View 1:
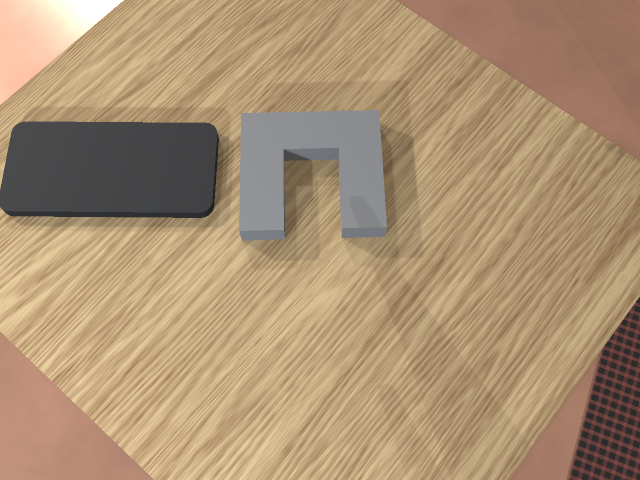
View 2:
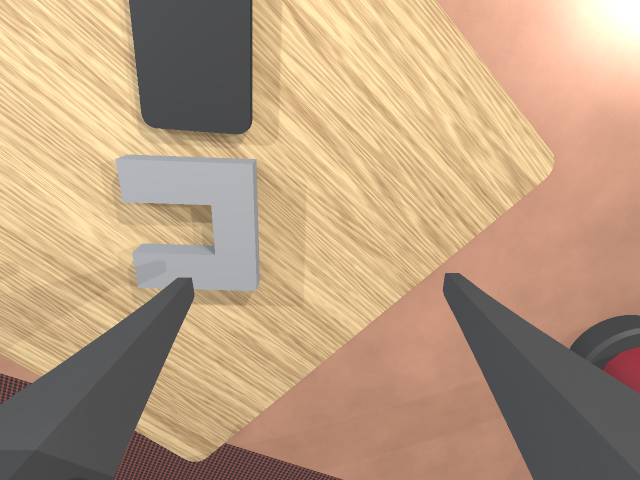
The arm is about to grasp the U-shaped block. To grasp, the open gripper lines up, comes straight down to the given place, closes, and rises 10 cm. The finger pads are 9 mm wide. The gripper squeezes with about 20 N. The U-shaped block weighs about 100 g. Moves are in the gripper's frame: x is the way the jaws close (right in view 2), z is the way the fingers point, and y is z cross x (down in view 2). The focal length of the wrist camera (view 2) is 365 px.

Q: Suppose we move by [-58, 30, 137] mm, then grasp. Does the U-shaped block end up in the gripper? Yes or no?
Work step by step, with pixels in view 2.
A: Open fingertips: [177, 227] and [300, 226]
Their height above the table: 11 mm
Way in: clear.
The fingers overlap it by 6 mm from their tips.
Width at the pads: 29 mm
Once gripped, the pads press on it head-on.
Weight: about 100 g
Center of mass: [202, 226], 26 mm horizontally from the middle of where it's gripped
The pads can hold that.
Answer: Yes

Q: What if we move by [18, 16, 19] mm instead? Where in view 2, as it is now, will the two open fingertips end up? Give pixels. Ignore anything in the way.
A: [256, 294] and [468, 291]

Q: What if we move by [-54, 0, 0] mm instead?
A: [40, 288] and [292, 284]
